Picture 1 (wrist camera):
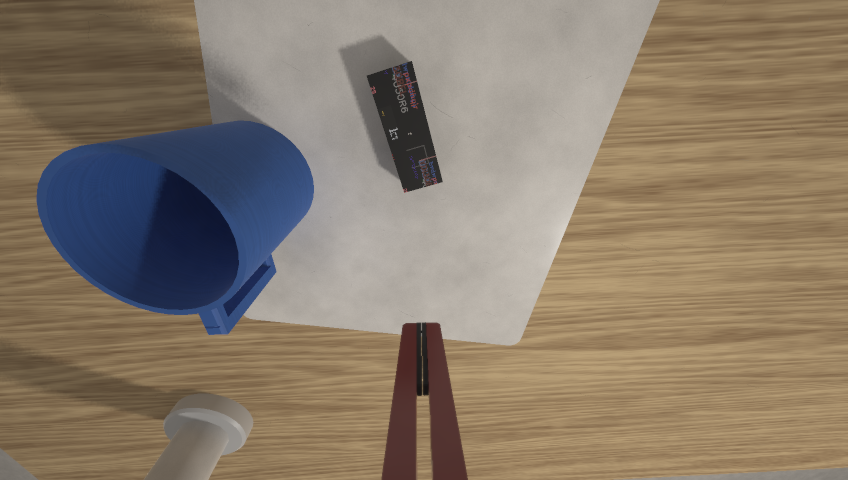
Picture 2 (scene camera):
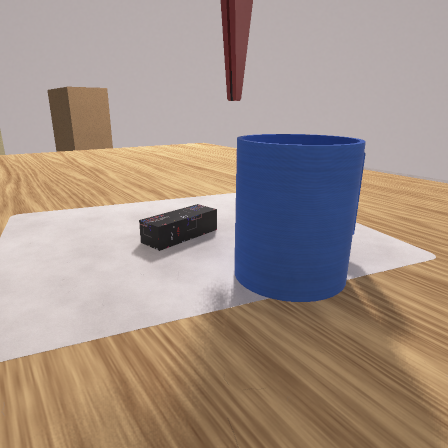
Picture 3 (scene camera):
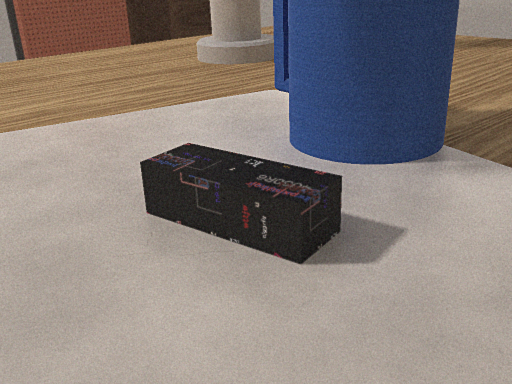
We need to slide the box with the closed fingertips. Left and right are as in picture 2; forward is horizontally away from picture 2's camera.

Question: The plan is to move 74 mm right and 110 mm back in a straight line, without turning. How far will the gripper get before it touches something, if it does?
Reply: All the way
